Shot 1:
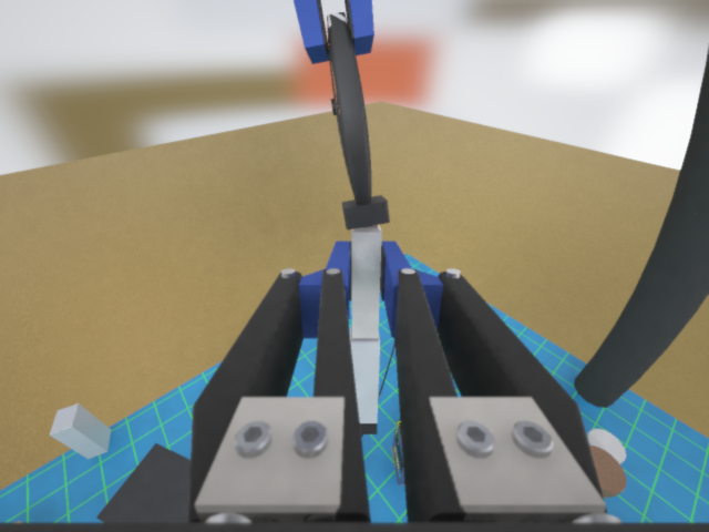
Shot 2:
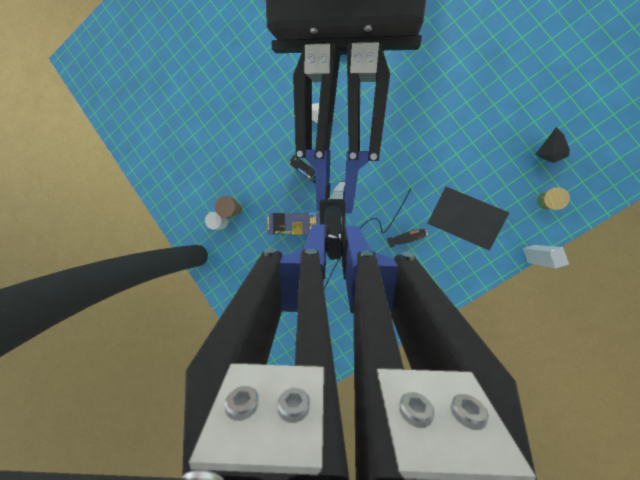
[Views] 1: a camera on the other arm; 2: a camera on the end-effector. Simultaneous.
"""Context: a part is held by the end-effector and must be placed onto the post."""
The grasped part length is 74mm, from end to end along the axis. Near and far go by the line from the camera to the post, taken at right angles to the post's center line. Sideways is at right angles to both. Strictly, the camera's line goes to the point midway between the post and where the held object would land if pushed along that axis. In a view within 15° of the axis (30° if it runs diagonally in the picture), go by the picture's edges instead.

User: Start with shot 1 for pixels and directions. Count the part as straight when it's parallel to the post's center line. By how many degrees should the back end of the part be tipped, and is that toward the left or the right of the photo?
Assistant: 9°, toward the right.
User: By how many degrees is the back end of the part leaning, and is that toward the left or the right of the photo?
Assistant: 9°, toward the left.
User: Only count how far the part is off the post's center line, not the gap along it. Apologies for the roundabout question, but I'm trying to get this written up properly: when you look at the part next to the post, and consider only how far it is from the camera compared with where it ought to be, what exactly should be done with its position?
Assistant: Move it farther from the camera
